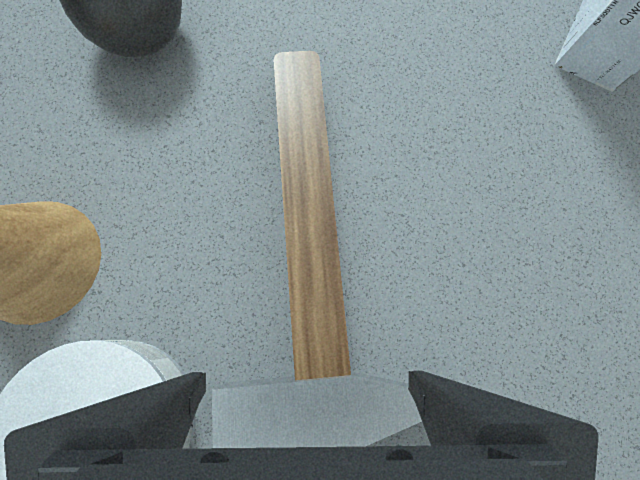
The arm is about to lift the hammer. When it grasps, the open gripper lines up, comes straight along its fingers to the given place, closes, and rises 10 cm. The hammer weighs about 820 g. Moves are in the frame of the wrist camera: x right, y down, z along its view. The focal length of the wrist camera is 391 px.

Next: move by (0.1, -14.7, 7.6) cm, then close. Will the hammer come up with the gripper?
No
